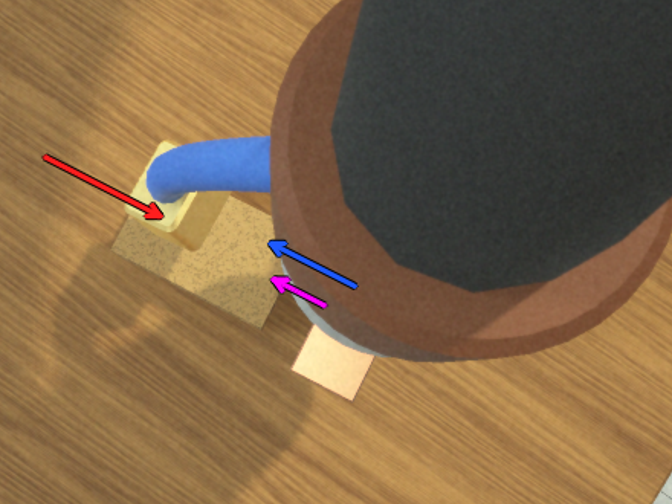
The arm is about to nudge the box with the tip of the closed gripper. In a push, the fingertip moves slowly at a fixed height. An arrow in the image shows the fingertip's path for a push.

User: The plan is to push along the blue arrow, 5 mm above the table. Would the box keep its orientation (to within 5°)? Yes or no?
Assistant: No
